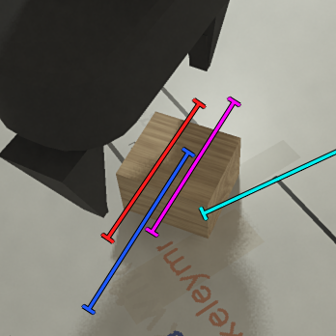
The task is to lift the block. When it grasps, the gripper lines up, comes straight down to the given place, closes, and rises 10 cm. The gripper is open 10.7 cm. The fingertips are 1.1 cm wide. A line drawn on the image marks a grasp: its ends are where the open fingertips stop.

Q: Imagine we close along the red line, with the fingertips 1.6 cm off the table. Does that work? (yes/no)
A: yes
